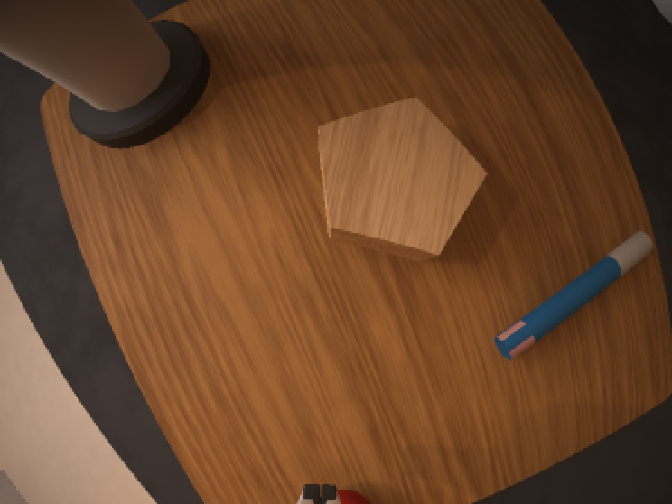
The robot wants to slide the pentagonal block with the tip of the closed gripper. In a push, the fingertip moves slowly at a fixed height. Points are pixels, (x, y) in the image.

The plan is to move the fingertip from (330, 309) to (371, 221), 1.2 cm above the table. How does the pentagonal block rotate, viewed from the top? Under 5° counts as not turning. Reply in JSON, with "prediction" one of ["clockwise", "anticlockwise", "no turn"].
{"prediction": "no turn"}
